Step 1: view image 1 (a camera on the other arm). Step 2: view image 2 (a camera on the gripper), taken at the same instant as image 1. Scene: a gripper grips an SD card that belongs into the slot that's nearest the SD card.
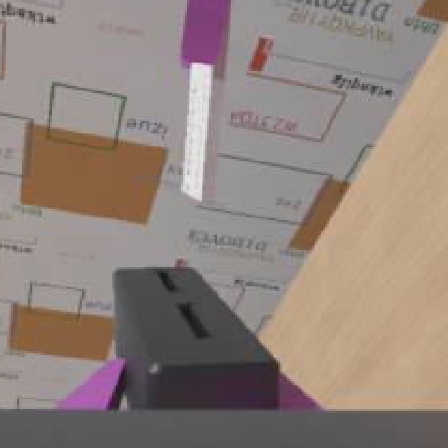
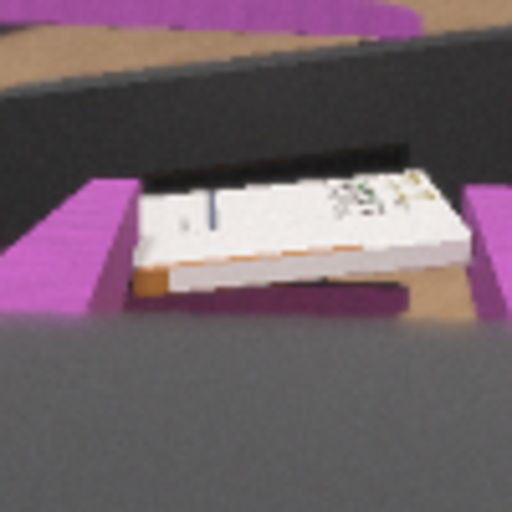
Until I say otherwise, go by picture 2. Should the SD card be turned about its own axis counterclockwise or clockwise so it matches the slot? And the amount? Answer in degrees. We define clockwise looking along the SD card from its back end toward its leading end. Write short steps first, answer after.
Across its leading end, its midline runs from [142, 209] to [422, 182]
Matched to the slot, that would run from [142, 214] to [421, 178]
So it's rolled about 2° clockwise
Final answer: 2° counterclockwise
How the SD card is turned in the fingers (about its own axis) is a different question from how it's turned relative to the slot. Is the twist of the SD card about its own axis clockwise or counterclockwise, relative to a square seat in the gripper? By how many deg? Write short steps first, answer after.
Across its leading end, its midline runs from [142, 209] to [422, 182]
Square in the fingers, that would run from [141, 194] to [422, 198]
So it's rolled about 6° counterclockwise
Final answer: 6° counterclockwise
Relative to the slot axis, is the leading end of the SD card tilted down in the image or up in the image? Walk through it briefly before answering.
Leading end at [283, 196]
30 mm back along its center line: [303, 261]
If it were straight, that would be at [290, 231]
The difference has a component of 30.7 px down in the image
At about 14.04 px/mm, that's 30.7 / 14.04 = 2.2 mm
Its back end leans asin(2.2 / 30) = 4° that way, so its leading end points up in the image
Final answer: up
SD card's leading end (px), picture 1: [196, 197]
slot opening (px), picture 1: [194, 319]
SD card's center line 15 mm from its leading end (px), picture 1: [204, 106]
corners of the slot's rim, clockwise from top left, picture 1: [178, 303], [190, 303], [213, 336], [199, 337]
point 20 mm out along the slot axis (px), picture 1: [196, 207]
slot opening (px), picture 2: [277, 177]
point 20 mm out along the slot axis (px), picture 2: [281, 194]
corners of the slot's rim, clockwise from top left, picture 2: [149, 180], [401, 149], [404, 174], [152, 205]
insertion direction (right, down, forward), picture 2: [-0.06, -0.06, 1.00]
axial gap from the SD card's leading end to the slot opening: 21.8 mm
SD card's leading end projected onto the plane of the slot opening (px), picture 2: [278, 177]
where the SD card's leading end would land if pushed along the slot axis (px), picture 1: [194, 318]
